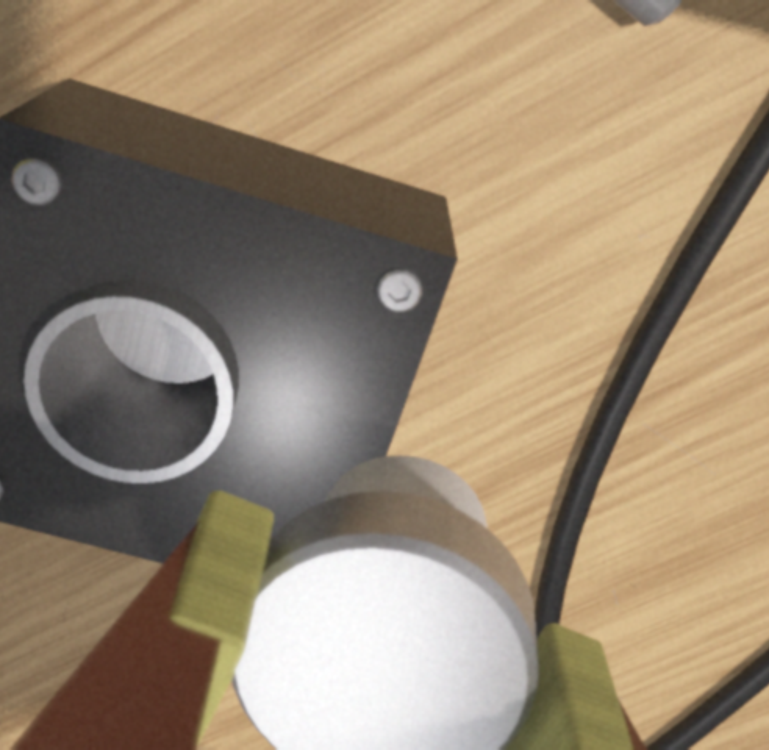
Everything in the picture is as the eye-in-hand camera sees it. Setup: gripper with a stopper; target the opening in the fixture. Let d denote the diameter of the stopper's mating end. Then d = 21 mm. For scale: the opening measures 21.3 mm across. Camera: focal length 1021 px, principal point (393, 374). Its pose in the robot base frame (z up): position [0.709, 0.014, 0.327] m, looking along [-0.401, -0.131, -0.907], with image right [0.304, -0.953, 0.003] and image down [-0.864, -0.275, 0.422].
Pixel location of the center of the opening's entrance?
(128, 393)

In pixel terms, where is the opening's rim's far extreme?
(117, 469)

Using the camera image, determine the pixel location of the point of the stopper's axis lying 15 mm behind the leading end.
(391, 604)

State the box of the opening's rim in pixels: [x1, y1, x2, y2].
[38, 310, 218, 471]

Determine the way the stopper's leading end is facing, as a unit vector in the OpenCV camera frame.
[0.09, -0.37, 0.92]

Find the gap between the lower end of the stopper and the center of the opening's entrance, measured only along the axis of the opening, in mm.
8

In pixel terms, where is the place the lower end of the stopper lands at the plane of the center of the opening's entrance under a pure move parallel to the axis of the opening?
(402, 493)

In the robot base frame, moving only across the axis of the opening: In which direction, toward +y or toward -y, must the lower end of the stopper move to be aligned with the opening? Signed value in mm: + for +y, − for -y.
35

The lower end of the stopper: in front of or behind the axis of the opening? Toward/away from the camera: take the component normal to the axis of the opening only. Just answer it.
Behind

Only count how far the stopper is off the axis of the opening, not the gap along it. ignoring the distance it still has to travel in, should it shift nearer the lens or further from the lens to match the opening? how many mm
nearer the lens, 6 mm

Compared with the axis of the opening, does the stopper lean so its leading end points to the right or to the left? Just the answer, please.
Right

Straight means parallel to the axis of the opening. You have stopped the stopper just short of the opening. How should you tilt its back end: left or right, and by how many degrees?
Right, 6°

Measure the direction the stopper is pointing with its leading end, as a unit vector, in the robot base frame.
[-0.02, -0.11, -0.99]

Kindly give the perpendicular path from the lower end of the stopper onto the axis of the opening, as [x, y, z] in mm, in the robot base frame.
[3.2, 35.2, 0.0]

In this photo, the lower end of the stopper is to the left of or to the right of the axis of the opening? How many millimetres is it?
35 mm right

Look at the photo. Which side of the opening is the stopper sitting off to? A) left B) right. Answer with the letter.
B

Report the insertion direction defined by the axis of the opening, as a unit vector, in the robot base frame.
[0.00, 0.00, -1.00]

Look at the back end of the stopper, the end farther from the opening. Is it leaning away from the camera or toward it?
Toward it

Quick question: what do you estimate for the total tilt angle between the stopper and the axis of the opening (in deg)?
6
